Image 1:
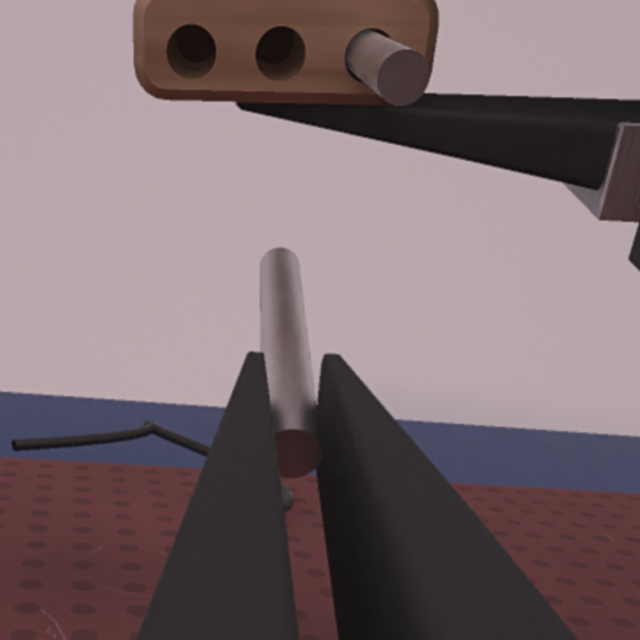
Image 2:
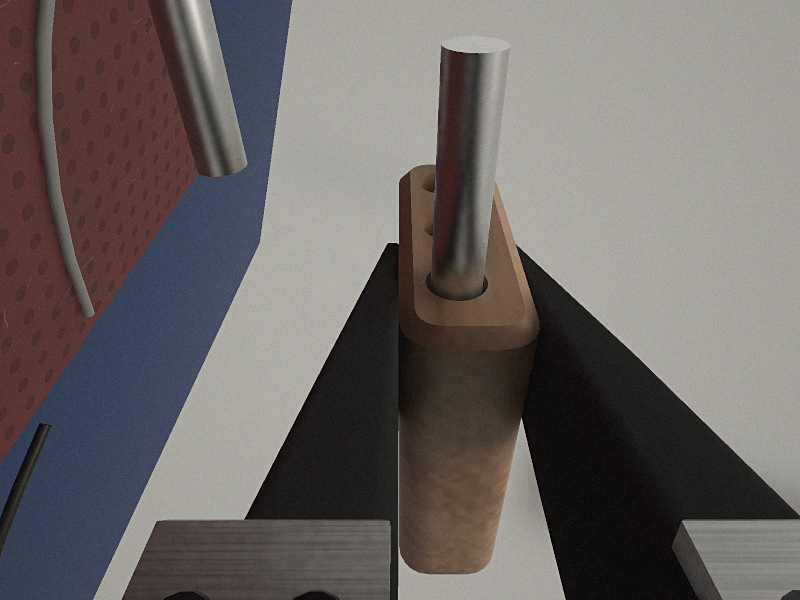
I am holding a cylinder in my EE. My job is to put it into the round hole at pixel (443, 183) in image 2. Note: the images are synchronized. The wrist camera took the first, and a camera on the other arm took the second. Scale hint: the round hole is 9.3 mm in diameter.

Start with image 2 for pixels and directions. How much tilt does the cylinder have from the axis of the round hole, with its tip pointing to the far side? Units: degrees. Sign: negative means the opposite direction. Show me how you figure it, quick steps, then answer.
If it were straight, the cylinder would be seen about 67° from end-on
It's seen about 69° from end-on
Its rear end leans 69 - 67 = 2° to the far side, so its tip points to the near side
=> -2
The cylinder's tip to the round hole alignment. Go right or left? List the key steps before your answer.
Tip at (222, 166), round hole at (443, 183)
Gap along the axis ≈ 11.7 mm
Pushed straight in, it lands at (236, 230)
Its miss has a component of 208.7 px left
Scale that way ≈ 5.43 px/mm
Offset = 208.7 / 5.43 = 38.4 mm
=> right
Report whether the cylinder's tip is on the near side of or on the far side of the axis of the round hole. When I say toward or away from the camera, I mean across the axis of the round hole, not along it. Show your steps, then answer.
Tip at (222, 166), round hole at (443, 183)
Gap along the axis ≈ 11.7 mm
Pushed straight in, it lands at (236, 230)
Its miss has a component of 36.2 px to the near side
Scale that way ≈ 2.58 px/mm
Offset = 36.2 / 2.58 = 14.0 mm
=> near side
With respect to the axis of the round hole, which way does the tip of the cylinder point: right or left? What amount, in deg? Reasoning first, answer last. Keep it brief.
Tip at (222, 166)
20 mm back along its center line: (186, 28)
If it were straight, that would be at (192, 28)
The difference has a component of 7.7 px left
At about 7.53 px/mm, that's 7.7 / 7.53 = 1.0 mm
Its rear end leans asin(1.0 / 20) = 3° that way, so its tip points right
=> right, 3°
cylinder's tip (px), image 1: (279, 266)
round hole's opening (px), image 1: (191, 52)
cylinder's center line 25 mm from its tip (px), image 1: (283, 321)
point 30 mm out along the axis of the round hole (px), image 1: (183, 70)
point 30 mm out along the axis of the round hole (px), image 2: (451, 15)
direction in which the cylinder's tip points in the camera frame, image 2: [0.05, 0.80, 0.60]
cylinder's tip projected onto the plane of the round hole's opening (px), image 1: (276, 248)
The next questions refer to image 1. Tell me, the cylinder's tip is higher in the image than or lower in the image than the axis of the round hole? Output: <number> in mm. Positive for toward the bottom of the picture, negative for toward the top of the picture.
+37.0
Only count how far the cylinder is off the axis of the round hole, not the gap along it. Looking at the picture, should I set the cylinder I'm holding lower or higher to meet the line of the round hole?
higher
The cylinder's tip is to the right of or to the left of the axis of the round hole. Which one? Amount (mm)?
right, 17.4 mm
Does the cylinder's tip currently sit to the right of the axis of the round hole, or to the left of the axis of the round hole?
right
